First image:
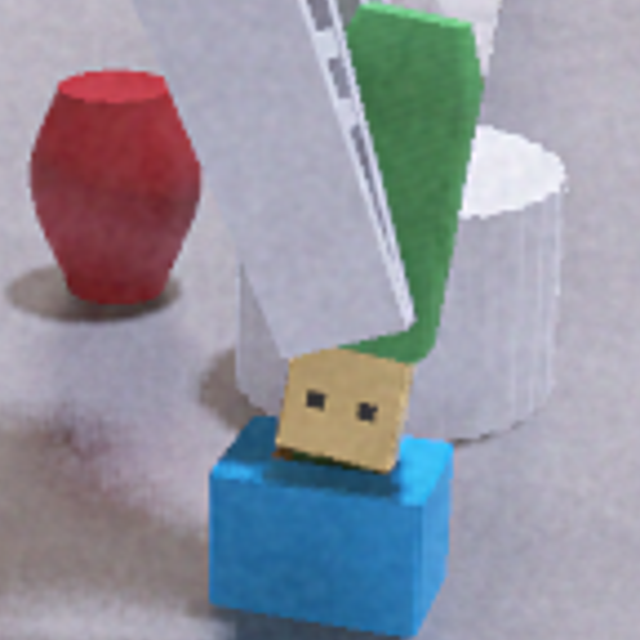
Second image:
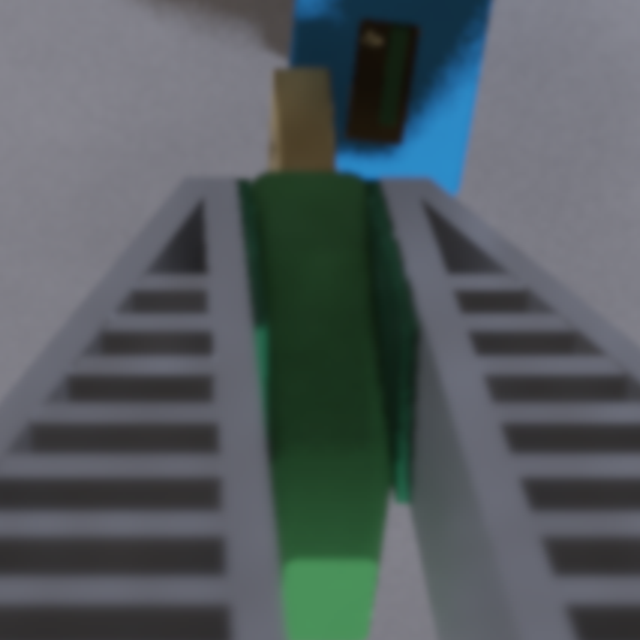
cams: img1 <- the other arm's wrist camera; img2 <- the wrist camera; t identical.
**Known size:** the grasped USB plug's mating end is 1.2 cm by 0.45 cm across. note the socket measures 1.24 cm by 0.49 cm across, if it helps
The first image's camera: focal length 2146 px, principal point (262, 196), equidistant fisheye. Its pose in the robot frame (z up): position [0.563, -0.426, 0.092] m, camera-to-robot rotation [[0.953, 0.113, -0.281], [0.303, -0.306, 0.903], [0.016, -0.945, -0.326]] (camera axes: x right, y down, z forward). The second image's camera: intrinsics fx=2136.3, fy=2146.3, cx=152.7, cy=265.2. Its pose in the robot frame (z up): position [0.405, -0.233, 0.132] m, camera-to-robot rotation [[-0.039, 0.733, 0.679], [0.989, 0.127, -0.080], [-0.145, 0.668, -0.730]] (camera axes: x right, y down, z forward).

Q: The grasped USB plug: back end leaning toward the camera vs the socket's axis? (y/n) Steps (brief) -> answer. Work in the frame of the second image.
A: Tip at (297, 120)
30 mm back along its center line: (315, 421)
If it were straight, that would be at (256, 386)
The difference has a component of 31.8 px away from the camera
At about 9.86 px/mm, that's 31.8 / 9.86 = 3.2 mm
Its back end leans asin(3.2 / 30) = 6° that way, so its tip points toward the camera
Answer: no
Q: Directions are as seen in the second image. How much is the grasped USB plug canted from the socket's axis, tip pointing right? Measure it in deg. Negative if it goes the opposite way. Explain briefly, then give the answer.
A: Tip at (297, 120)
30 mm back along its center line: (315, 421)
If it were straight, that would be at (256, 386)
The difference has a component of 63.3 px right
At about 14.19 px/mm, that's 63.3 / 14.19 = 4.5 mm
Its back end leans asin(4.5 / 30) = 9° that way, so its tip points left
Answer: -9
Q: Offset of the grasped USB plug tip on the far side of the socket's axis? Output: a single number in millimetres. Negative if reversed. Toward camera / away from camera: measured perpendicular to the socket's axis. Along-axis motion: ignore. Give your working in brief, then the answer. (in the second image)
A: The second image: tip at (297, 120), socket at (381, 83)
The first image: tip at (336, 453), socket at (333, 456)
Let g be the gap along the axis, d the offset away from the second image's camera, and s the offset to the right in the second image
s ≈ -6.3 mm
In the second image it looks 3.6 mm out along the axis: 0.61 g + 0.79 d + 0.02 s = 3.6
In the first image it looks 0.3 mm out along the axis: 0.9 g - 0.12 d + 0.42 s = 0.3
Solving: g = 3.5 mm, d = 2.0 mm
Answer: 2.0
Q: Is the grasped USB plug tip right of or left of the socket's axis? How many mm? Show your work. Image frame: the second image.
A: Tip at (297, 120), socket at (381, 83)
Gap along the axis ≈ 3.6 mm
Pushed straight in, it lands at (301, 93)
Its miss has a component of 78.3 px left
Scale that way ≈ 12.36 px/mm
Offset = 78.3 / 12.36 = 6.3 mm
Answer: 6.3 mm left
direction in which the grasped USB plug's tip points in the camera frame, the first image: [-0.16, 0.96, 0.22]
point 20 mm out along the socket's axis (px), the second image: (363, 248)
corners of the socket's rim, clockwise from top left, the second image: (359, 17), (421, 24), (402, 146), (344, 139)
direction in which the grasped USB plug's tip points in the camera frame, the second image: [0.00, -0.76, 0.66]
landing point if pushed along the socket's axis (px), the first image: (335, 485)
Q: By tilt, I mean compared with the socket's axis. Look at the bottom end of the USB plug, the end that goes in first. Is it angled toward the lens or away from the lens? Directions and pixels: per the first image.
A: toward
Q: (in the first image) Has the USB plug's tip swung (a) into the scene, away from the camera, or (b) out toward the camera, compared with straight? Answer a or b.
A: b
